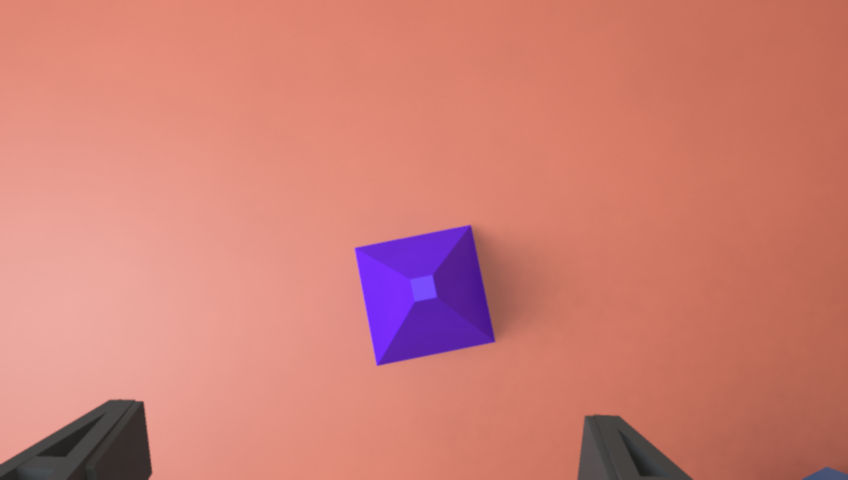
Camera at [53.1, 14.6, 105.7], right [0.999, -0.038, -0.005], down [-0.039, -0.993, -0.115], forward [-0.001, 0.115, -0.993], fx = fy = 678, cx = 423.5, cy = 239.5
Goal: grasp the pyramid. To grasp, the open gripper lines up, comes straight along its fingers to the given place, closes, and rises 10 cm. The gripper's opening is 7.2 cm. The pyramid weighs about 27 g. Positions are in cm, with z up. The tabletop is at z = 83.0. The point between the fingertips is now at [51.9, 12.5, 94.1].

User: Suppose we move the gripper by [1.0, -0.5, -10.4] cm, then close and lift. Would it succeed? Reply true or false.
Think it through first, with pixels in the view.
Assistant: Open fingertips: [312, 395] and [538, 402]
Their height above the table: 0.7 cm
Way in: clear.
Between the pads: nothing. They close 0.9 cm short of it.
Answer: false

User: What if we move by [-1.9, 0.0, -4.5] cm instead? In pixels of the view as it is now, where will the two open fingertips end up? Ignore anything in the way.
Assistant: [148, 406] and [456, 416]

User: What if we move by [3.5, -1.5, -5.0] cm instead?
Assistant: [382, 461] and [687, 471]

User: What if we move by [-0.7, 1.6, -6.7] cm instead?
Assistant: [226, 333] and [495, 341]
